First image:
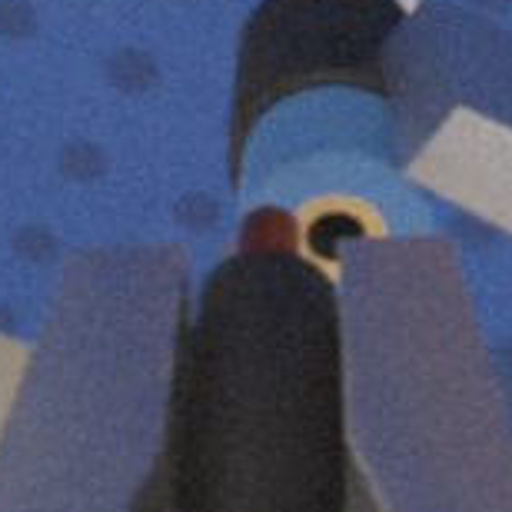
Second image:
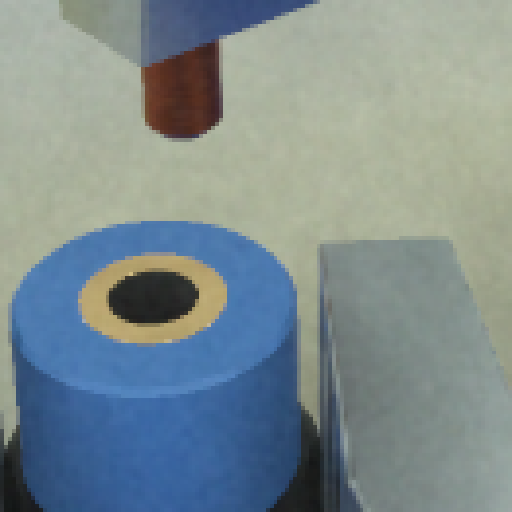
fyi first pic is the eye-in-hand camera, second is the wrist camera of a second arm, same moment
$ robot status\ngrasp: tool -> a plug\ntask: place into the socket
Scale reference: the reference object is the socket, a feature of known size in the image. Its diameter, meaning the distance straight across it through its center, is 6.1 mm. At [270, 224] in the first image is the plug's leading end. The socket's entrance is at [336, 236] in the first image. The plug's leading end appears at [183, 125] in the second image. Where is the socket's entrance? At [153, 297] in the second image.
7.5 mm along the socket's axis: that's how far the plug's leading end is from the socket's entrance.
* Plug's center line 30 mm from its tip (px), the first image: [261, 484]
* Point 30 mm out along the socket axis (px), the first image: [345, 475]
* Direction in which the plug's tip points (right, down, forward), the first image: [-0.04, -0.41, 0.91]
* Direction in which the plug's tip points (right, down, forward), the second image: [0.03, 0.93, 0.36]
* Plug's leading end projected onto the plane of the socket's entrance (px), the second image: [188, 220]
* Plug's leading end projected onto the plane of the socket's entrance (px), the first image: [271, 176]
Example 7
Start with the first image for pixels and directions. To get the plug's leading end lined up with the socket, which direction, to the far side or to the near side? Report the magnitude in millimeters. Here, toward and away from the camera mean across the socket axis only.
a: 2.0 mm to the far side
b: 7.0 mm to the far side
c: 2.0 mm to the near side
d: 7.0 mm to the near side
b
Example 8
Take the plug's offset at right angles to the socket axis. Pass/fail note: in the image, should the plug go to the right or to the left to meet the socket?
To the right
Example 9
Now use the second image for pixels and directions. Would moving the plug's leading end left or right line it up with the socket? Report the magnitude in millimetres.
Left, 2.7 mm
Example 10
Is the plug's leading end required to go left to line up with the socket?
Yes
